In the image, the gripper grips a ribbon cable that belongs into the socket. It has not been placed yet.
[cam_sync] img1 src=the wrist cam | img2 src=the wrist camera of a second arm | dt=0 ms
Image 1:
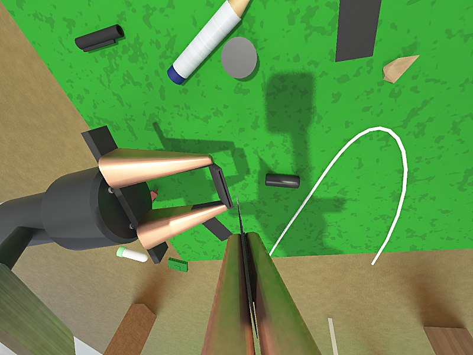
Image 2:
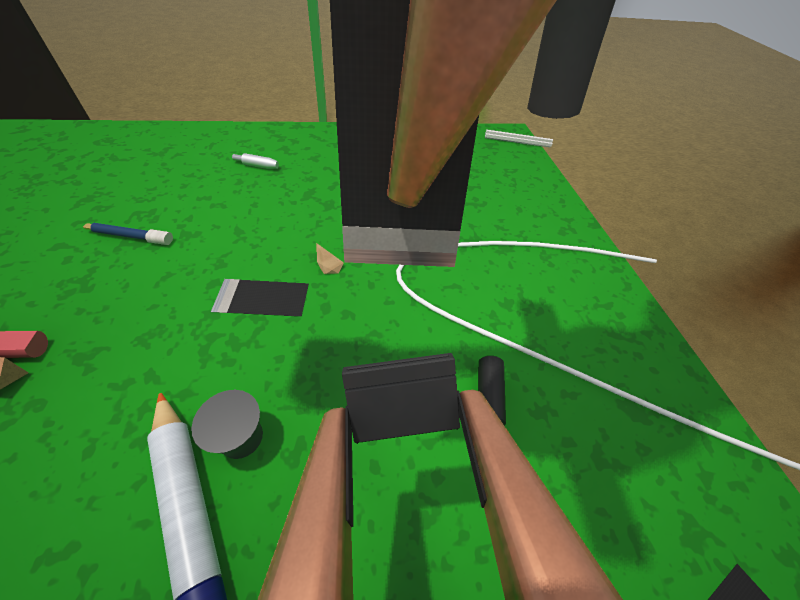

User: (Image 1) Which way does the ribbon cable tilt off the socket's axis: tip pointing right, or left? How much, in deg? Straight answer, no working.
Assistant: 18° right

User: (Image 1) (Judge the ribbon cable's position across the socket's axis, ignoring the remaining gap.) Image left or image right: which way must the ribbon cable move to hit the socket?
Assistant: Image right

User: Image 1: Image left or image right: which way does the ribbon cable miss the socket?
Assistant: Image left

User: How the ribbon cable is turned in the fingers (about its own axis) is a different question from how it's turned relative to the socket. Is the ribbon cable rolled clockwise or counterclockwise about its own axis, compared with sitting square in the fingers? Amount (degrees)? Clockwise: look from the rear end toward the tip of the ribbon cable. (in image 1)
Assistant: 2° counterclockwise

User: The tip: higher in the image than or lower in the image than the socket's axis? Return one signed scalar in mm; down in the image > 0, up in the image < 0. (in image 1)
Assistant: 4.1

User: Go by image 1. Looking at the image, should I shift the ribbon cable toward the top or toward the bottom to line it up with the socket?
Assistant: Shift it toward the top of the image.

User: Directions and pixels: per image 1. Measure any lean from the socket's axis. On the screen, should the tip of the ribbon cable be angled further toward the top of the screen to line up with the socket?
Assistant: No

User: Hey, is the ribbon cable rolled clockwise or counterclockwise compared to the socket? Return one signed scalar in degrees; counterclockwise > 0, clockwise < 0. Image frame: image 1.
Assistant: -5

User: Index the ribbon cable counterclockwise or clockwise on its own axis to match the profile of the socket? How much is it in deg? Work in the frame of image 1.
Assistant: 5° counterclockwise
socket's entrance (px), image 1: [225, 189]
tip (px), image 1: [240, 212]
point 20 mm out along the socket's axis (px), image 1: [236, 200]
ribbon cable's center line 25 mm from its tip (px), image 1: [244, 246]
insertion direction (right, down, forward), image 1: [-0.38, -0.27, 0.88]
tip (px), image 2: [399, 264]
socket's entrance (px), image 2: [397, 362]
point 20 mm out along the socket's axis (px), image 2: [389, 295]
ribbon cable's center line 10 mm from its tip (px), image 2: [401, 228]
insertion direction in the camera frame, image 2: [0.11, 0.95, 0.28]
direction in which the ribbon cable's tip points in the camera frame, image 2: [-0.05, 0.80, 0.60]
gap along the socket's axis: 28.4 mm
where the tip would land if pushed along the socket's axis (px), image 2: [411, 364]
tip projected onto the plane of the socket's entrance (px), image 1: [224, 195]

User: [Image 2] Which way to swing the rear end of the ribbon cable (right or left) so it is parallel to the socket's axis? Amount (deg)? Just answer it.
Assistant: 8° left

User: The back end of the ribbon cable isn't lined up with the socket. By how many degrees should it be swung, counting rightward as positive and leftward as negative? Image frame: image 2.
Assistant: -8°

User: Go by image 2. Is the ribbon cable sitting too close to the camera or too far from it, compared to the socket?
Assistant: Too close

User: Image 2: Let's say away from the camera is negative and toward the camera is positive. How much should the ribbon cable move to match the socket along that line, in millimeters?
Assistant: -2.1 mm
